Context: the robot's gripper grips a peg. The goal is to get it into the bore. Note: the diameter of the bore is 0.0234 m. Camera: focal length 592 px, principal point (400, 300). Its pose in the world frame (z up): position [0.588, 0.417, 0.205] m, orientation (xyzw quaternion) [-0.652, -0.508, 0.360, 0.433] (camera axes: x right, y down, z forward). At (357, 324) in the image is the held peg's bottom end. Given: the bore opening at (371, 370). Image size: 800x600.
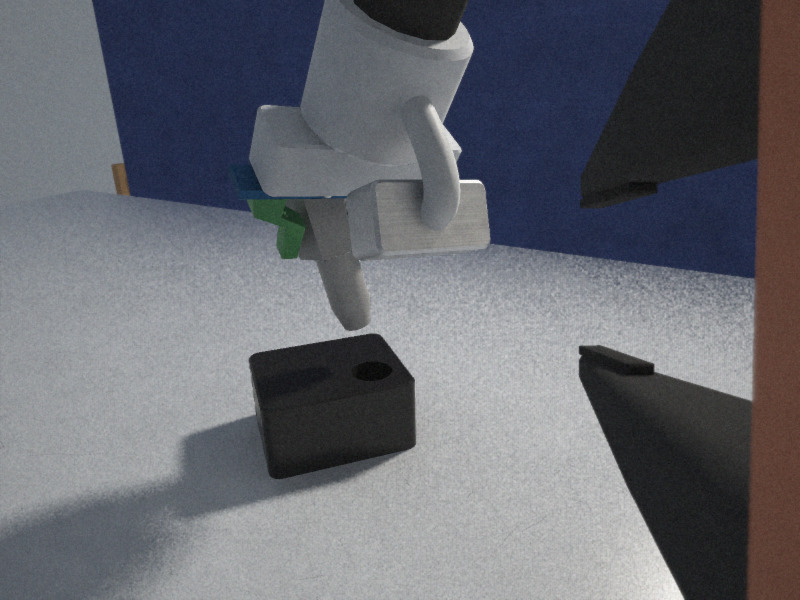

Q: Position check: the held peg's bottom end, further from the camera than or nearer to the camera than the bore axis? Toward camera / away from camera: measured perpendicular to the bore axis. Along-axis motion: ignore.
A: Further
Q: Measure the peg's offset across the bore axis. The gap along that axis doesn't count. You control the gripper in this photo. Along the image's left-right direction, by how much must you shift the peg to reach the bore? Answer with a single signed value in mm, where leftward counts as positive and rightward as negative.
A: -6.7 mm
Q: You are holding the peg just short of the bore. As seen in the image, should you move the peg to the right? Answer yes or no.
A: Yes
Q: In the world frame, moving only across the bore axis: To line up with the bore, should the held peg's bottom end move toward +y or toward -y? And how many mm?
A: +y, 4.6 mm
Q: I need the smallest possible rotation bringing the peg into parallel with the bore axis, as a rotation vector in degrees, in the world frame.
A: [-13, 1, 0]
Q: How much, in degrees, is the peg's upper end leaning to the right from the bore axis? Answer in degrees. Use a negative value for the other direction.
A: -13
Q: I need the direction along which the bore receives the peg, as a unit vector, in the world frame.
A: [0.00, 0.00, -1.00]
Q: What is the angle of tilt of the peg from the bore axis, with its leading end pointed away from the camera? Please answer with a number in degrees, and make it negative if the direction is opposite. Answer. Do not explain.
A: +1
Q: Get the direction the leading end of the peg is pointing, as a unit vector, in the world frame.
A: [0.01, 0.22, -0.98]
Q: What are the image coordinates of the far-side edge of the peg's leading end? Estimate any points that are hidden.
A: (356, 318)
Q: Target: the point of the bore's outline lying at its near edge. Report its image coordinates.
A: (372, 380)
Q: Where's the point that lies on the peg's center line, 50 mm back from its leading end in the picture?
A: (332, 244)
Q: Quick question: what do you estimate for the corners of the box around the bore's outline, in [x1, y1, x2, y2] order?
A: [351, 361, 391, 381]
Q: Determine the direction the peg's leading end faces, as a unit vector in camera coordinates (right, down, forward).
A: [0.24, 0.89, 0.39]
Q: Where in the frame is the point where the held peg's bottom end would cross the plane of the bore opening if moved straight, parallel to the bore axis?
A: (359, 360)
